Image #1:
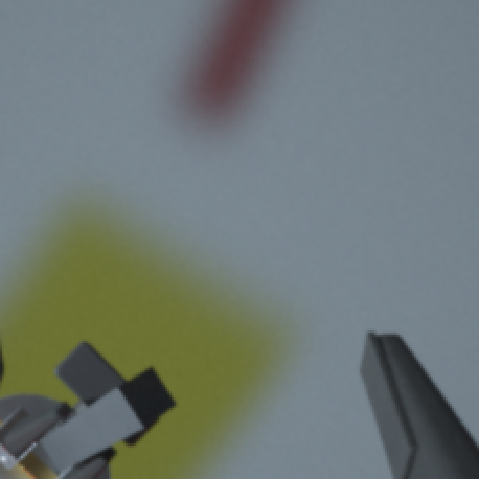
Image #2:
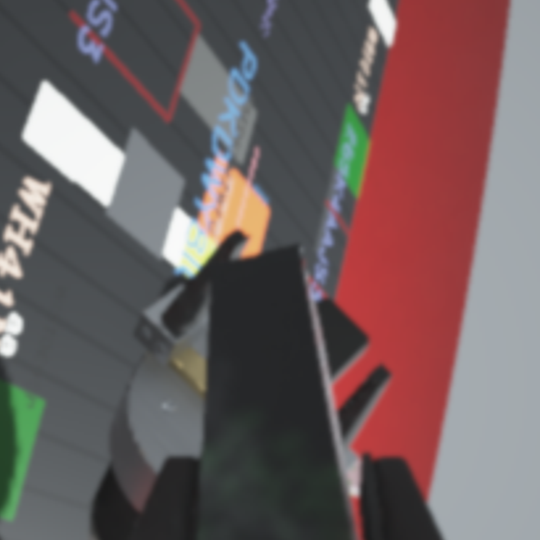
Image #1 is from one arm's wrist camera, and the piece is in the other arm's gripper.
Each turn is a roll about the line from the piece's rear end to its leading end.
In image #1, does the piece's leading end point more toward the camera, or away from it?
Toward
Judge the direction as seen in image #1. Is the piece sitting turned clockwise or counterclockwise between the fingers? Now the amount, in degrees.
13° clockwise
